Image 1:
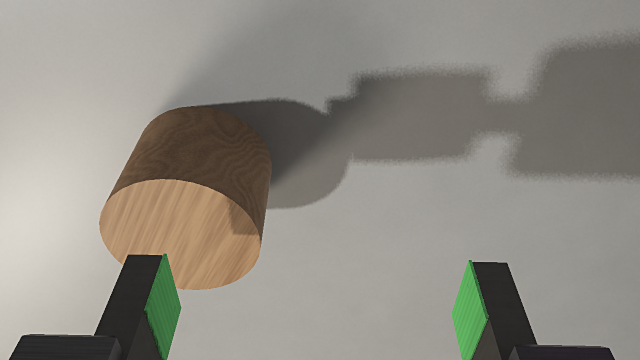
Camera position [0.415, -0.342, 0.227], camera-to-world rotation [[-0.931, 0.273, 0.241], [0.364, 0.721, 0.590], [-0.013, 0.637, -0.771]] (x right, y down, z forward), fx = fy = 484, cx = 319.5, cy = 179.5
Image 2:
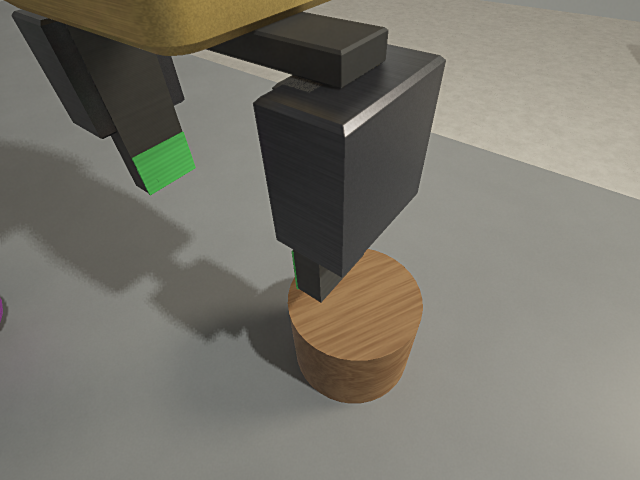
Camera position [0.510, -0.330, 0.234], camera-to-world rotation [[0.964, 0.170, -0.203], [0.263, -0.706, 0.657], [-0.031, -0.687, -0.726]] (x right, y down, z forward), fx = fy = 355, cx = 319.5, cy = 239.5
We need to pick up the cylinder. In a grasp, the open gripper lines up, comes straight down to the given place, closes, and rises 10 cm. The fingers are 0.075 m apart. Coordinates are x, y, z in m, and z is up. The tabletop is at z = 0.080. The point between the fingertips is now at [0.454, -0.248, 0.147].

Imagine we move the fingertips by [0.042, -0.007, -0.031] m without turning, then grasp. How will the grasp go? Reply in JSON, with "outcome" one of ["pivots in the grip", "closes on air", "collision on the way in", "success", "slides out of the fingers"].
{"outcome": "success"}

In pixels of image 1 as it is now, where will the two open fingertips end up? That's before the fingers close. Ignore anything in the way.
[74, 223] and [305, 228]

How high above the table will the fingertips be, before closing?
0.036 m
